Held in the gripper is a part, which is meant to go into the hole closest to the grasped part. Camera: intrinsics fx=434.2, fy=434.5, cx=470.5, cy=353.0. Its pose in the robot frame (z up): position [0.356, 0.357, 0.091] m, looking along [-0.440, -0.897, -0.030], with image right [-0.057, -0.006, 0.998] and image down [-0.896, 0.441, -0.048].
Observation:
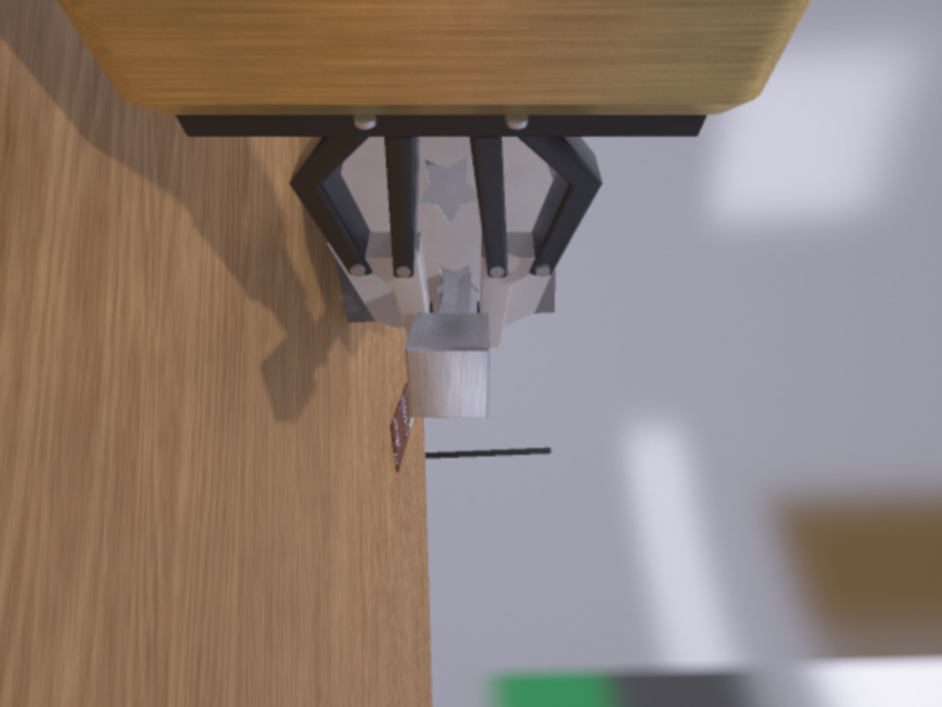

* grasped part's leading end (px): (460, 287)
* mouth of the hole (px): (455, 285)
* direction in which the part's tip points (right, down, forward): [0.01, -0.45, 0.89]
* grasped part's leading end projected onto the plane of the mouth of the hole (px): (460, 286)
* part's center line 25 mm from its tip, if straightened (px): (458, 303)
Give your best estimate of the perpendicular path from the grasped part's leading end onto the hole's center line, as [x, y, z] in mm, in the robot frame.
[0.4, 0.0, -2.6]
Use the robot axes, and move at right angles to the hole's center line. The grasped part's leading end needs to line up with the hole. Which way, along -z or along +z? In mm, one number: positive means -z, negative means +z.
2.6
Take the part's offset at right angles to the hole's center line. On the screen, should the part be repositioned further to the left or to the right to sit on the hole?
It should be repositioned further to the left.
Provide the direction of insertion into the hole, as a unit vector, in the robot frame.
[0.00, -1.00, 0.00]
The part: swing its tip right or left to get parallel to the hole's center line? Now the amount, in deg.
0°
